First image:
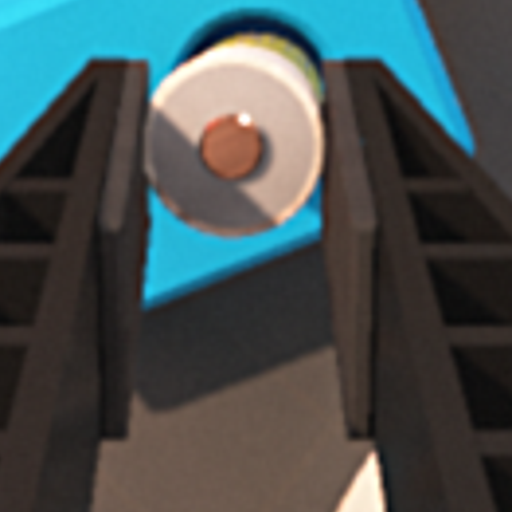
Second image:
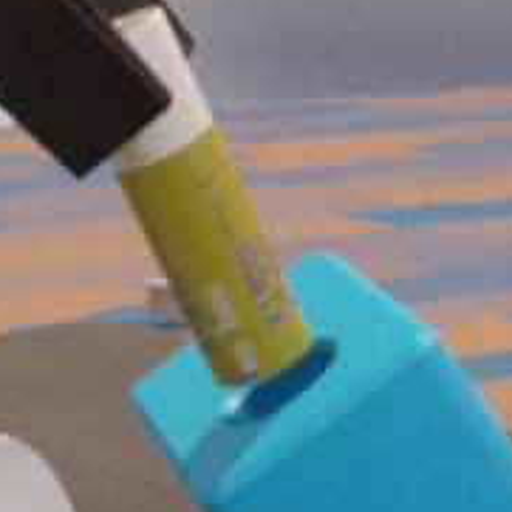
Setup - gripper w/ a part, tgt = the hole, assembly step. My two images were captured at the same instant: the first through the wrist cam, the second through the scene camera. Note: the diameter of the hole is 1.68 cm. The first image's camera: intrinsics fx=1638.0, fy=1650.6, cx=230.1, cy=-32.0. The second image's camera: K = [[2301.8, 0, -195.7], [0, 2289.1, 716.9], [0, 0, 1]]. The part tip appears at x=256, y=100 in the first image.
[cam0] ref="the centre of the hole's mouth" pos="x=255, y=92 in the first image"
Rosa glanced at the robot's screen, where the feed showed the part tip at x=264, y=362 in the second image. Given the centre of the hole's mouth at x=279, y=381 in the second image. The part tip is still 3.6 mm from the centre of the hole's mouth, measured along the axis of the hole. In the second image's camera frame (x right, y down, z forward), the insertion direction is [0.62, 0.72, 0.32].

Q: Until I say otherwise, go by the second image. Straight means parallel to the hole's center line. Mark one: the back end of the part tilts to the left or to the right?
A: right
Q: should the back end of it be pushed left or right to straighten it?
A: left
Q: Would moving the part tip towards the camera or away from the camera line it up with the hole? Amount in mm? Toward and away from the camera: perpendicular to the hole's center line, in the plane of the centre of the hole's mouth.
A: 0.0 mm
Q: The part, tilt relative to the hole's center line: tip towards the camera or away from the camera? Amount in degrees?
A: Away, 0.4°
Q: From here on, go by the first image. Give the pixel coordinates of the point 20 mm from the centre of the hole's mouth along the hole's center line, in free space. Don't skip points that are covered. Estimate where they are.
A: x=258, y=139
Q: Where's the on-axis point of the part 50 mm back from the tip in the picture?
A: x=232, y=146
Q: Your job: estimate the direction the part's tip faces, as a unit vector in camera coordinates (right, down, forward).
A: [0.05, 0.01, 1.00]
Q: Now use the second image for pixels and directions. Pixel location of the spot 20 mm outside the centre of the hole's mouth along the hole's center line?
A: x=197, y=269
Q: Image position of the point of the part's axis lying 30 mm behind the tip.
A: x=173, y=169
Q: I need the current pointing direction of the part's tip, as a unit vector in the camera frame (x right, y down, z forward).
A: [0.47, 0.80, 0.36]
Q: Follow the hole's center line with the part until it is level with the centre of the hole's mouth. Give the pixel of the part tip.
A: x=278, y=382
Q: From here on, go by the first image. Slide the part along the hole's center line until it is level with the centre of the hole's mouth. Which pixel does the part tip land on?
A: x=255, y=93
